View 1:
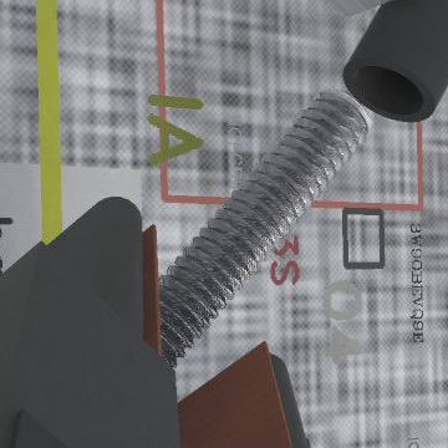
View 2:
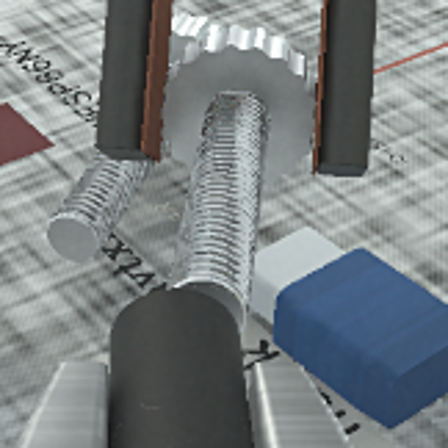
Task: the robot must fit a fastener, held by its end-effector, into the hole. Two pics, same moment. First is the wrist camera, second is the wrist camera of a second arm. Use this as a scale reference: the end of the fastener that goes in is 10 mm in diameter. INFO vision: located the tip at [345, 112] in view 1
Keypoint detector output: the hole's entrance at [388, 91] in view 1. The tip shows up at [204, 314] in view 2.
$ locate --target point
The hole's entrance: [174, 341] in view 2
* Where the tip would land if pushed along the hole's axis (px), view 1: [366, 76]
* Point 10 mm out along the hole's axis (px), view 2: [171, 287]

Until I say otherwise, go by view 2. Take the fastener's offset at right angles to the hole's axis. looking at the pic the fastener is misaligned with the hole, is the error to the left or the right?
to the right

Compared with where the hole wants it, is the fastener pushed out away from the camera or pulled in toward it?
Pushed out

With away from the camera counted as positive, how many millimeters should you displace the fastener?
-1.5 mm
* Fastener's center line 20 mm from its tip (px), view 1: [260, 212]
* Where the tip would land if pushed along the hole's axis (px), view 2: [208, 350]
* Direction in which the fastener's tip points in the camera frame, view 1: [0.64, -0.75, 0.18]
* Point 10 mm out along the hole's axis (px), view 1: [356, 146]
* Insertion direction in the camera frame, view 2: [0.00, 0.43, -0.90]

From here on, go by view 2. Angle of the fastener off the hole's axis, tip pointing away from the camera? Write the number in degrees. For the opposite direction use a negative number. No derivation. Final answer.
-5

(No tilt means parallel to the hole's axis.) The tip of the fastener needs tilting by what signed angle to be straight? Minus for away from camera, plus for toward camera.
-5°

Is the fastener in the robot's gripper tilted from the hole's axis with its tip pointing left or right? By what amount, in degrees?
8° left

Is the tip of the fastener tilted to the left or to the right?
The tip is tilted to the left.

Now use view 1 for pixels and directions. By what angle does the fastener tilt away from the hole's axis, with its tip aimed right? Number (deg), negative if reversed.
+10

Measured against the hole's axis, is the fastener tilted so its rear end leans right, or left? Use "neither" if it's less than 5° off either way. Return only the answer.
Left

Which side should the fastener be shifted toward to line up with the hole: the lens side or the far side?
the far side

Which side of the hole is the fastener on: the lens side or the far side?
the lens side
